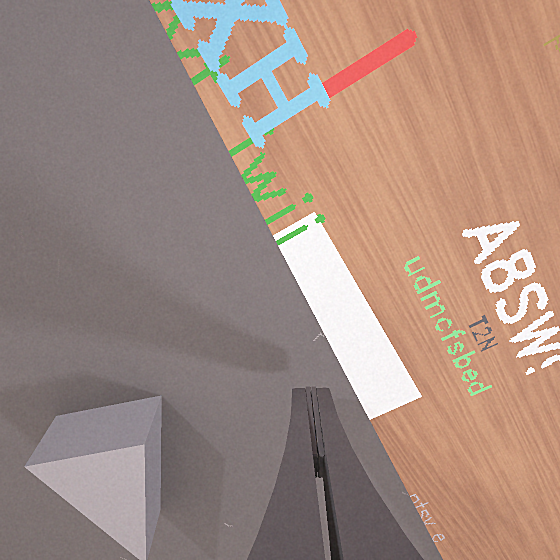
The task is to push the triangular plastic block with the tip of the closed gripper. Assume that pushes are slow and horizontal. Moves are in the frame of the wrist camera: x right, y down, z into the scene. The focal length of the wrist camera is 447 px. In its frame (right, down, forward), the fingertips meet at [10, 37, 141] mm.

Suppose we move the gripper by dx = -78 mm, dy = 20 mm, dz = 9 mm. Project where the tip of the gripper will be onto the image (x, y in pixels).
[75, 450]

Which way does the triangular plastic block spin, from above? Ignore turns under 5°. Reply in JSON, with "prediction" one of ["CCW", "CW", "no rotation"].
{"prediction": "CCW"}

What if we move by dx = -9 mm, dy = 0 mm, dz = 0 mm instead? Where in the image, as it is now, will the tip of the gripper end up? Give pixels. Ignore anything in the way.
[280, 396]

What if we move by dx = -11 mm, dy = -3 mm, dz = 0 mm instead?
[275, 386]

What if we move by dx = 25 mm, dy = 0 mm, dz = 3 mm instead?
[385, 393]
